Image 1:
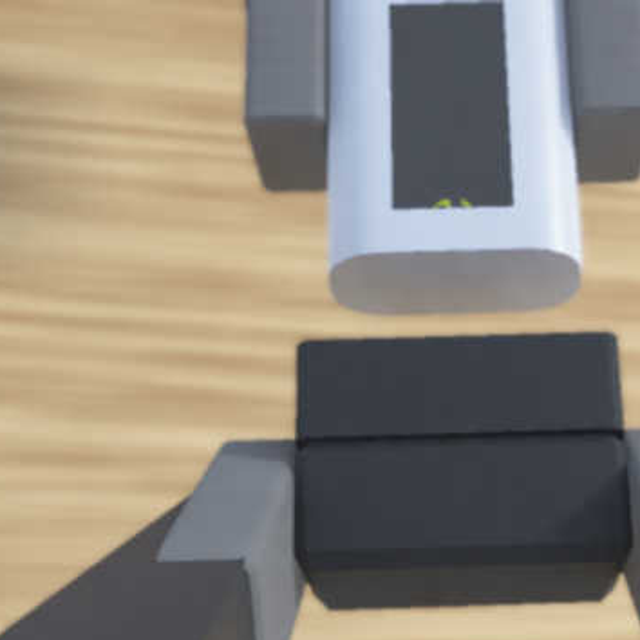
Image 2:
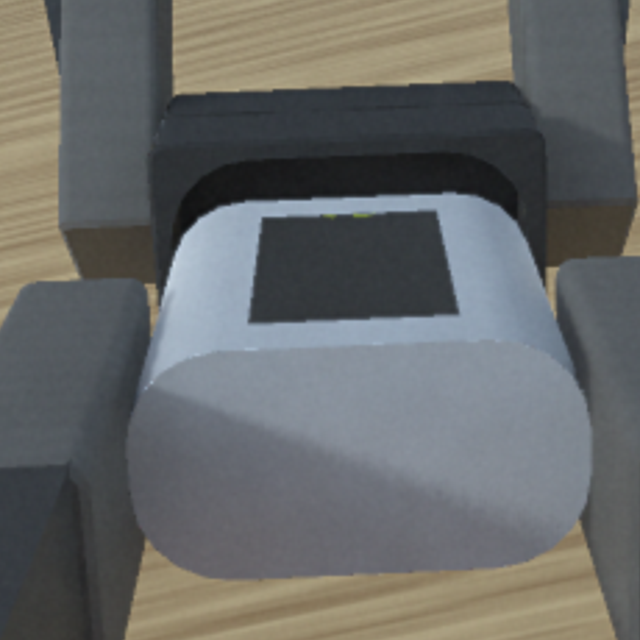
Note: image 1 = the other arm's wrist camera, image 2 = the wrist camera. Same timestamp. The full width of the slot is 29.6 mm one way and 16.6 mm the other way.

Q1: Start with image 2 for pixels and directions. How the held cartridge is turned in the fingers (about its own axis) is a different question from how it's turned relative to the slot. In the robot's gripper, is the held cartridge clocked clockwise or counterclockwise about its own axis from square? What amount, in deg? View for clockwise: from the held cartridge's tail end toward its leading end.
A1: 0°
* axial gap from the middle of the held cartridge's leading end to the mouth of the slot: 10.8 mm
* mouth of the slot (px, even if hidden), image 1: (458, 373)
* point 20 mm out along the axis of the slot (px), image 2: (354, 326)
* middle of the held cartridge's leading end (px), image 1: (455, 283)
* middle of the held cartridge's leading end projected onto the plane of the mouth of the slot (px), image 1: (458, 373)
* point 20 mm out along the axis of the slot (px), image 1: (453, 211)
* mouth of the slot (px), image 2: (351, 253)
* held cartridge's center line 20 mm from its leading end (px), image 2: (356, 373)
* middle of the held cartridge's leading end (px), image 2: (352, 290)
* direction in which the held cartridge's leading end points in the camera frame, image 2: [-0.03, -0.33, 0.94]

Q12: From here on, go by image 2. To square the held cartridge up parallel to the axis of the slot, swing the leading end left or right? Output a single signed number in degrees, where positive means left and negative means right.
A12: 0

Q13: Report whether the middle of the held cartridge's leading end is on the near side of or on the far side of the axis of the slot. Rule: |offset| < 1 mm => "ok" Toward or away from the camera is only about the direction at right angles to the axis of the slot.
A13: ok
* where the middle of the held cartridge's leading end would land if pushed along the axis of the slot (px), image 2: (351, 253)
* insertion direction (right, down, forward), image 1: [0.03, 0.95, -0.30]
